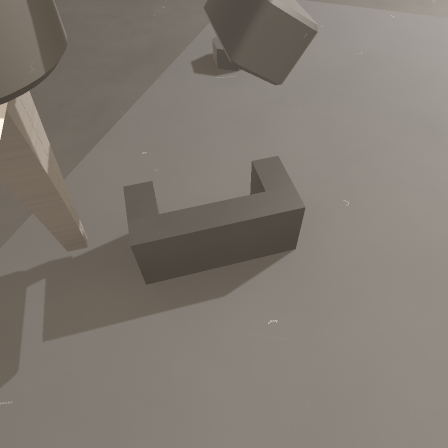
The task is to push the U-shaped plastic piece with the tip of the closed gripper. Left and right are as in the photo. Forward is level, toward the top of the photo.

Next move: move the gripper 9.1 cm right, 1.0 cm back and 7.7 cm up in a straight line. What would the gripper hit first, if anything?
The U-shaped plastic piece
